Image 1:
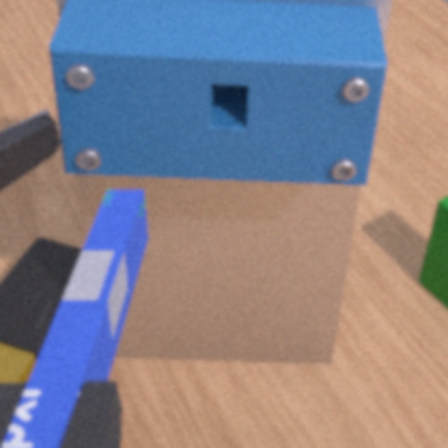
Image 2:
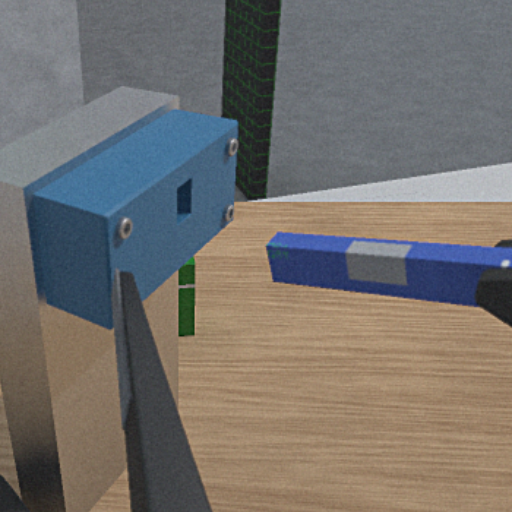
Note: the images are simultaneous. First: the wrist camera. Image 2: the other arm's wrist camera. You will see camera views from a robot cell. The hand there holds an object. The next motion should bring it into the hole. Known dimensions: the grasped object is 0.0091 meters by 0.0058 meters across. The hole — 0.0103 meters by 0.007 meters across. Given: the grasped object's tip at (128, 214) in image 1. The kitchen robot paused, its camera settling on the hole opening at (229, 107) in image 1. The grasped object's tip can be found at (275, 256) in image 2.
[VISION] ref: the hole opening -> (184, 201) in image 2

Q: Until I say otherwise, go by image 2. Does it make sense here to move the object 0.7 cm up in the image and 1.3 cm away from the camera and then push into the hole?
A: Not yet. Swing the object's rear end 10° down in the image and 9° away from the camera, pivoting on its tip. Twist it 4° clockwise, as seen from its rear end. Then make that move, and slide it straight in.
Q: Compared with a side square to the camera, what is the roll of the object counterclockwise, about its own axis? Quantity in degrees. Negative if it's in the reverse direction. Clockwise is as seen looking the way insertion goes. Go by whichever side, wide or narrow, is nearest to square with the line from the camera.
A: +34
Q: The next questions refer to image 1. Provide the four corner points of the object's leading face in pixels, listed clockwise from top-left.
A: (107, 189), (144, 189), (148, 238), (112, 238)
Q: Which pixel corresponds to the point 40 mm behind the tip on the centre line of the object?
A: (64, 399)
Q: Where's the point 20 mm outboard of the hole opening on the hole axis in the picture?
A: (224, 177)
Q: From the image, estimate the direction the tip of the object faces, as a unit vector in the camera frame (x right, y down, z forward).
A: [0.00, -0.39, 0.92]
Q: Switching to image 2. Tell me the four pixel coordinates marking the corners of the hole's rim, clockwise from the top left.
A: (177, 189), (191, 178), (191, 213), (177, 225)
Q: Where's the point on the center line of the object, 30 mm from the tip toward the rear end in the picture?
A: (423, 271)
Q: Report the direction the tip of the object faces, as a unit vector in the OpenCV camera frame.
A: [-0.74, -0.09, 0.67]
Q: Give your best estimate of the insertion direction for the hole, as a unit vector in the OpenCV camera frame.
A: [-0.80, -0.28, 0.54]
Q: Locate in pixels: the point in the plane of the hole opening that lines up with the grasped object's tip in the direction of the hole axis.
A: (152, 221)
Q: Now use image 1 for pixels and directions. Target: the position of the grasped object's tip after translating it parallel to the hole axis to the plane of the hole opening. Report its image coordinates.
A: (151, 97)
